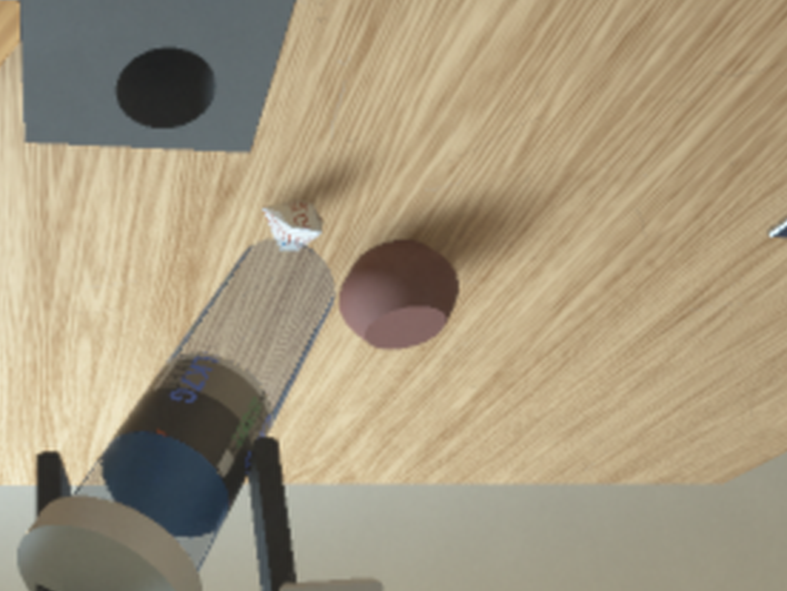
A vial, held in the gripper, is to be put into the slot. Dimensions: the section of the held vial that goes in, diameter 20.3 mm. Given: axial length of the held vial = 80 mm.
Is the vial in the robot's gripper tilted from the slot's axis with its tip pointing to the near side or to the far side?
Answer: Far side

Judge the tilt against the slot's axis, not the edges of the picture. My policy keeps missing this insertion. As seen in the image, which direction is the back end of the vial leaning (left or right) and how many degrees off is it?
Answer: Left, 23 degrees

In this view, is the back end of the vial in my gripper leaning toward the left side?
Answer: Yes

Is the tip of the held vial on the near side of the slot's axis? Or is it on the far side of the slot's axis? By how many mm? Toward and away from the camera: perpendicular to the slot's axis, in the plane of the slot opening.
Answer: 8.7 mm to the far side

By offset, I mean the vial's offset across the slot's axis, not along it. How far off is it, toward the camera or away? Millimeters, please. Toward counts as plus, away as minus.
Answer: -8.7 mm

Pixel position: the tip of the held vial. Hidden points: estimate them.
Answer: [284, 284]

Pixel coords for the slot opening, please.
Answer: [166, 90]

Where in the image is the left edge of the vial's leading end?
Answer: [240, 281]

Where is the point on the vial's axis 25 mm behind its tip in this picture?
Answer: [242, 355]

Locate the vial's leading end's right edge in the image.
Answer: [331, 286]

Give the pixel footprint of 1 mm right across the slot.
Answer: 4.8

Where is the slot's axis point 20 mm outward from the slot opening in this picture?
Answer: [172, 163]

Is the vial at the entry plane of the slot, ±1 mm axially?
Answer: No
